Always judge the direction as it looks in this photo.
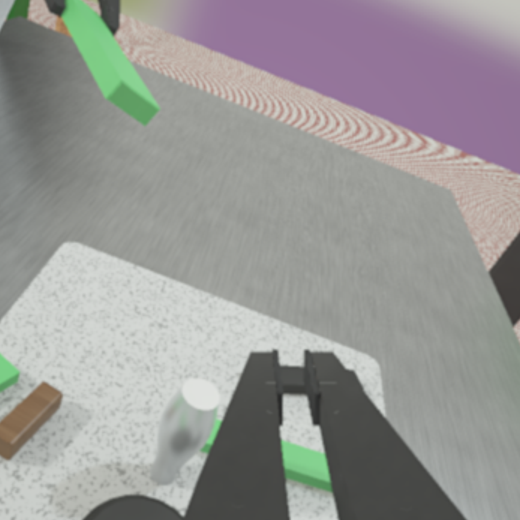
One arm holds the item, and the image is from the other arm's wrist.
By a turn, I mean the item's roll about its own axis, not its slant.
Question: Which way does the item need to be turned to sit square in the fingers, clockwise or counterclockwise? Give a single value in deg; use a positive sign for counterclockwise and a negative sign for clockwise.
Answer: 17
